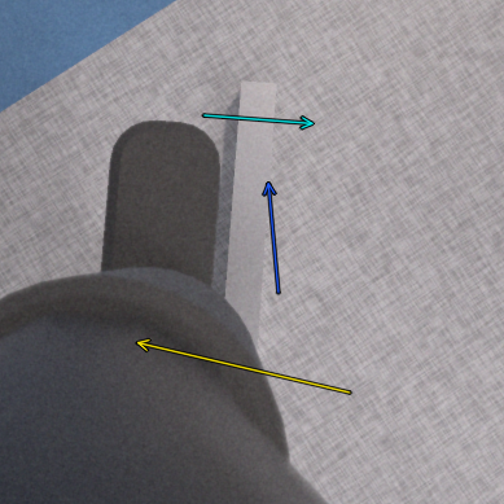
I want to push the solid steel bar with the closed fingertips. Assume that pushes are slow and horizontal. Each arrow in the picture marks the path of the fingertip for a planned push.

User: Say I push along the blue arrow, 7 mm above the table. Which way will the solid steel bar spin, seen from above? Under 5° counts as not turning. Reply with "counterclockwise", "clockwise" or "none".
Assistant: none
